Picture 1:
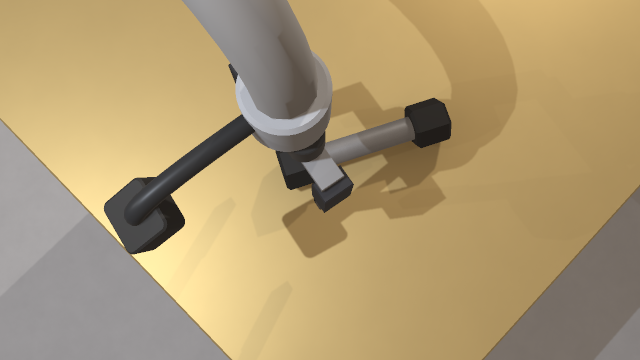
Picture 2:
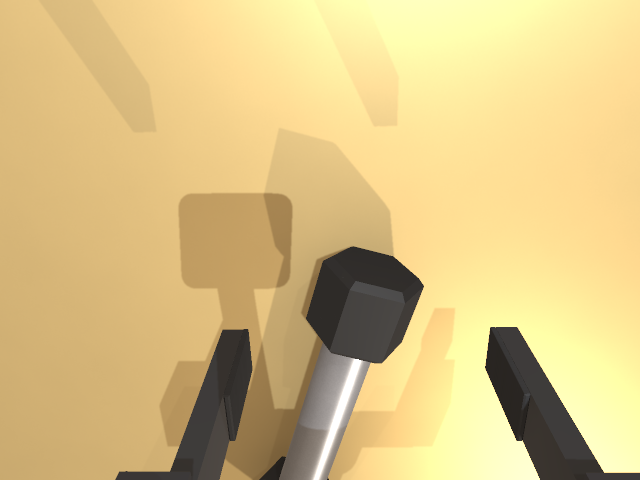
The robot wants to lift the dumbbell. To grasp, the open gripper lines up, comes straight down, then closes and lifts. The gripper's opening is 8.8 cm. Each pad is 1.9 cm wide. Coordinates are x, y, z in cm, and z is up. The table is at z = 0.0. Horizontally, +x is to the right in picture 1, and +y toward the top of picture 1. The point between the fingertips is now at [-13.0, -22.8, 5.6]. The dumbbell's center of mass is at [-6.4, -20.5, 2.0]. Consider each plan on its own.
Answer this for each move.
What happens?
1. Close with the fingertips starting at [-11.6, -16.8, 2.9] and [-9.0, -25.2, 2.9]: It slips out of the fingers as they lift.
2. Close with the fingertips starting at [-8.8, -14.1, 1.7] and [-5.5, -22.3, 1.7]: It's held firmly, and lifts cleanly.
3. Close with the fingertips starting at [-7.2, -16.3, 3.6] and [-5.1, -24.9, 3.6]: The fingers miss it, and close on air.
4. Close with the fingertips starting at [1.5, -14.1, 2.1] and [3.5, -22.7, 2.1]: It slips out as the fingers close.
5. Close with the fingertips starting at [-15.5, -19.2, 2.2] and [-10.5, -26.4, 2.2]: It slips out of the fingers as they lift.
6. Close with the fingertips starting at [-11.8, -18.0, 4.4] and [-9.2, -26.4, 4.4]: The fingers miss it, and close on air.
